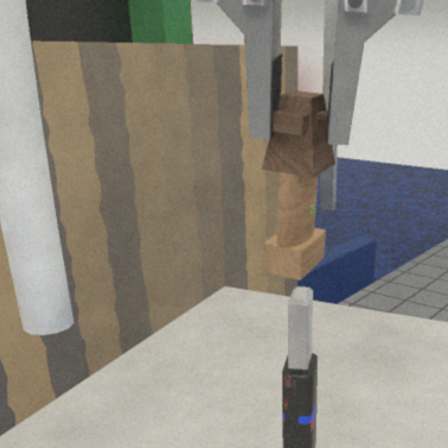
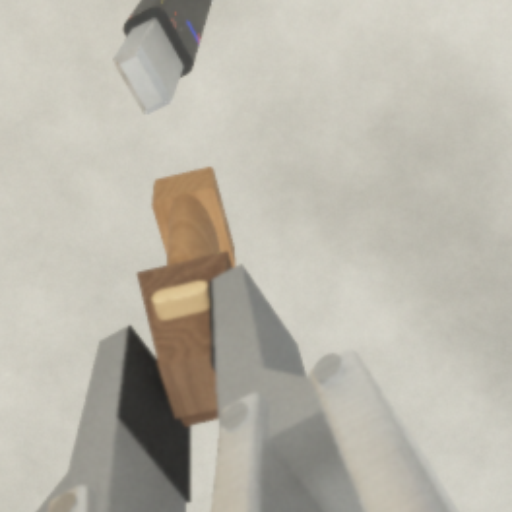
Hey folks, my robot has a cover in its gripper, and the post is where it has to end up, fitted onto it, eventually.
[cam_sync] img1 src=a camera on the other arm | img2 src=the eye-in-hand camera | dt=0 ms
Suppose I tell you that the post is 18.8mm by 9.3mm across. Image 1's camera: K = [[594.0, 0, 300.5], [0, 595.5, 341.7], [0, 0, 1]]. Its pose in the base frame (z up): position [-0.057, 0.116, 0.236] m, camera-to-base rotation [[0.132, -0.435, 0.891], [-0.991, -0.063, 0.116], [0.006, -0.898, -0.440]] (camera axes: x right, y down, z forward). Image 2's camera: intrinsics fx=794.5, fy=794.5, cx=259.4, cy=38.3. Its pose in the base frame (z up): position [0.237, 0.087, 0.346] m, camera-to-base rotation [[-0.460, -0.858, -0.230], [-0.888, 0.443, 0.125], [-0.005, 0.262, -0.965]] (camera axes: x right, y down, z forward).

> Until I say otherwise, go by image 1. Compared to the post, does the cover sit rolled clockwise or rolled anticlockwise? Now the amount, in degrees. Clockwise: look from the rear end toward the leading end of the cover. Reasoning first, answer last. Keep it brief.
Across its leading end, its midline runs from [276, 260] to [312, 268]
Matched to the post, that would run from [274, 262] to [314, 266]
So it's rolled about 15° clockwise
So: Clockwise, 15 degrees
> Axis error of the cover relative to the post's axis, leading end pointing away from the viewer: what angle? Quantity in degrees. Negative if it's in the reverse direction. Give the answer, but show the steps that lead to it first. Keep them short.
If it were straight, the cover would be seen about 71° from end-on
It's seen about 67° from end-on
Its rear end leans 71 - 67 = 4° toward the viewer, so its leading end points away from the viewer
So: 4
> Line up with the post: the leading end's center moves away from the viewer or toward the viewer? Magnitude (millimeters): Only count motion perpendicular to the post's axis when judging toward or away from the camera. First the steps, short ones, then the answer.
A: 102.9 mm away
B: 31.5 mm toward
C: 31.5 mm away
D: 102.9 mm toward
Image 1: leading end at [294, 264], post at [300, 292]
Image 2: leading end at [194, 214], post at [141, 82]
Let g be the gap along the axis, d the offset away from image 1's camera, and s the offset to the right in image 1
s ≈ -2.6 mm
In image 1 it looks 10.7 mm out along the axis: 0.93 g + 0.36 d = 10.7
In image 2 it looks 26.5 mm across the axis (right is positive): -0.88 d + 0.48 s = 26.5
Solving: g = 23.7 mm, d = -31.5 mm
So: C
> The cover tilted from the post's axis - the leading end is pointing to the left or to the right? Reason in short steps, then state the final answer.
Leading end at [294, 264]
50 mm back along its center line: [301, 129]
If it were straight, that would be at [294, 127]
The difference has a component of 6.7 px to the right
At about 2.9 px/mm, that's 6.7 / 2.9 = 2.3 mm
Its rear end leans asin(2.3 / 50) = 3° that way, so its leading end points to the left
So: Left
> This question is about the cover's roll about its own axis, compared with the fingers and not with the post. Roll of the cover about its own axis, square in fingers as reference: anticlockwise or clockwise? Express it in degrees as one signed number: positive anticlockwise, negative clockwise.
-17
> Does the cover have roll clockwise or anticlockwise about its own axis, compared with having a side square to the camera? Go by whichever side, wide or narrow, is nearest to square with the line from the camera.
Clockwise
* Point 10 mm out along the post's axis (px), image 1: [300, 271]
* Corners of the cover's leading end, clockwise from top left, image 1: [262, 272], [289, 250], [324, 257], [300, 280]
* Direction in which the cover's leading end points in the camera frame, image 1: [-0.05, 0.86, 0.51]
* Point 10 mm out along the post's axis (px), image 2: [135, 94]
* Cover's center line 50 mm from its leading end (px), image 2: [195, 345]
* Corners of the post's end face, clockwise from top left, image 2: [115, 63], [137, 52], [166, 102], [145, 113]
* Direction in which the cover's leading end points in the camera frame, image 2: [-0.08, -0.30, 0.95]
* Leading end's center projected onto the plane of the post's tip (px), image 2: [201, 174]
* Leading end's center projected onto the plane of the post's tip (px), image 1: [294, 321]
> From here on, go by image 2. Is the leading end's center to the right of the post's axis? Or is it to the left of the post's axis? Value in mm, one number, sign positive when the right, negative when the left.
23.5
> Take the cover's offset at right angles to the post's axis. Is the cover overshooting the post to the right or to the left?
right
